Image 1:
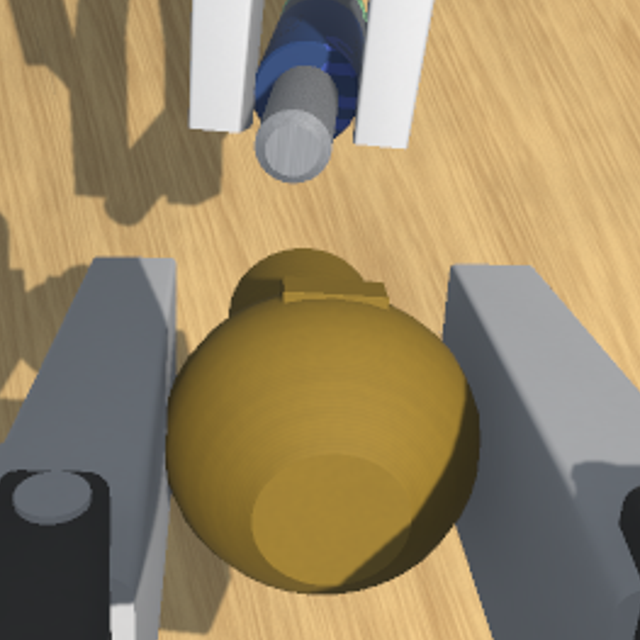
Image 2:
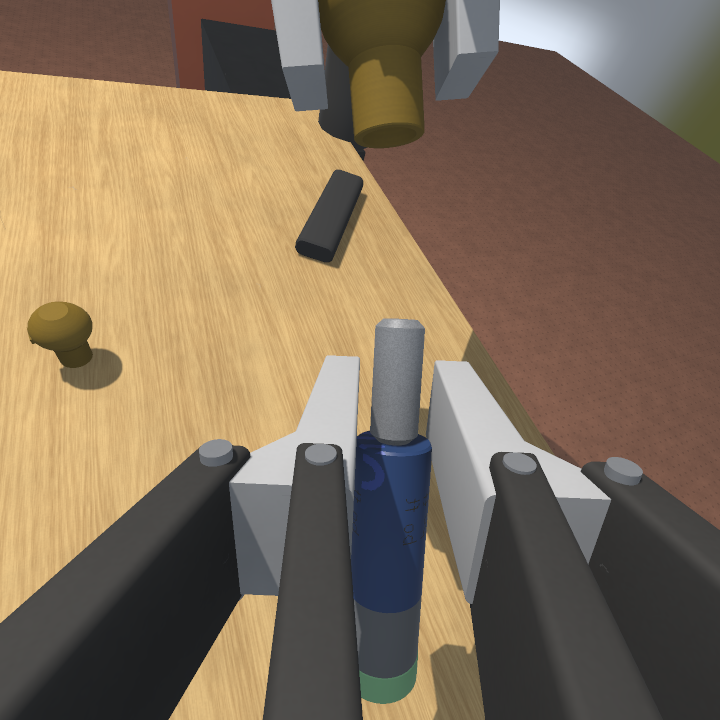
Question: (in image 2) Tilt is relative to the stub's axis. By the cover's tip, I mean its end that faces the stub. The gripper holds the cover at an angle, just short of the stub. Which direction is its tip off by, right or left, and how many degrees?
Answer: Right, 7 degrees
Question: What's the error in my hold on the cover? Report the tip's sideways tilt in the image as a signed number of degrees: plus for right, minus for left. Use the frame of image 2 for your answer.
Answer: 7°
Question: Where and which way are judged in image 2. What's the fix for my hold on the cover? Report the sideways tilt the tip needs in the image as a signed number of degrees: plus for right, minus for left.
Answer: -7°
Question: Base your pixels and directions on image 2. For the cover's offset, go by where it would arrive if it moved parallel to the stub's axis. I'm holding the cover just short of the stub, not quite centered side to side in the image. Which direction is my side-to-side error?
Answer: Leftward.
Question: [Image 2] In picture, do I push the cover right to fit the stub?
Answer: Yes
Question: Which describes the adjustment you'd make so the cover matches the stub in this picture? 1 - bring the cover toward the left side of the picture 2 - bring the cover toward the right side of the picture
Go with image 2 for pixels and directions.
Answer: 2
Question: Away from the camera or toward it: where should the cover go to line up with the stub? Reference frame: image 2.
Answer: Toward it
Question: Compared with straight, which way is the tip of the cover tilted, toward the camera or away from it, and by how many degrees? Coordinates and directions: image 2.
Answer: Away from the camera, 4°
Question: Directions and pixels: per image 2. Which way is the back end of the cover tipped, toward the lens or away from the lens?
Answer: Toward the lens
